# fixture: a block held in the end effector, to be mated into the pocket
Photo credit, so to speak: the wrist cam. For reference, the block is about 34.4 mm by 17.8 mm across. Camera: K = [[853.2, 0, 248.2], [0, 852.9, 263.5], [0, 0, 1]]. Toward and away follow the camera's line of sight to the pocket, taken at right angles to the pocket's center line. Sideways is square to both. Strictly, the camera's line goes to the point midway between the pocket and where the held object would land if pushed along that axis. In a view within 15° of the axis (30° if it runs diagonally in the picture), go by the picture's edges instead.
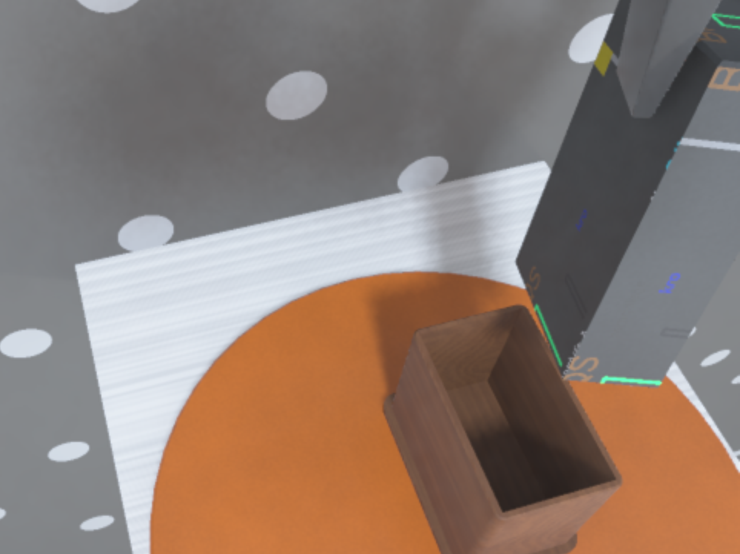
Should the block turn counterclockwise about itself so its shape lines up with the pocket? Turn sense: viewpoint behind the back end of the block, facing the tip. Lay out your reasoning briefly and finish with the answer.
Across its tip, its midline runs from [539, 318] to [619, 326]
Matched to the pocket, that would run from [544, 326] to [614, 318]
So it's rolled about 17° clockwise
So: Yes
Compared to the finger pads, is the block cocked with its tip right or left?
Left
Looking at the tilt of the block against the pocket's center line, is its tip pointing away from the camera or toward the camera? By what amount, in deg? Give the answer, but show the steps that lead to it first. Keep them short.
If it were straight, the block would be seen about 37° from end-on
It's seen about 55° from end-on
Its back end leans 55 - 37 = 18° away from the camera, so its tip points toward the camera
So: Toward, 18°
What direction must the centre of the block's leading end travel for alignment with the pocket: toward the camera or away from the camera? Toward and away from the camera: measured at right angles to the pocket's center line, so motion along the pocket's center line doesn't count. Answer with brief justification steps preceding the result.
Tip at [579, 322], pocket at [513, 403]
Gap along the axis ≈ 16.5 mm
Pushed straight in, it lands at [554, 363]
Its miss has a component of 55.3 px away from the camera
Scale that way ≈ 4.04 px/mm
Offset = 55.3 / 4.04 = 13.7 mm
So: Toward
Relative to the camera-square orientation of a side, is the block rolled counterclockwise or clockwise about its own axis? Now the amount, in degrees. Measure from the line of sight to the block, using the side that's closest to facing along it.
Counterclockwise, 32°
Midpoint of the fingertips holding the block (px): [701, 99]
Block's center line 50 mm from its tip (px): [691, 90]
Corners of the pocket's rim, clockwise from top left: [419, 334], [522, 308], [616, 479], [502, 513]
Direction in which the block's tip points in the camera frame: [-0.12, 0.78, 0.61]
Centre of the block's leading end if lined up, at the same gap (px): [535, 364]
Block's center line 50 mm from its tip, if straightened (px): [686, 145]
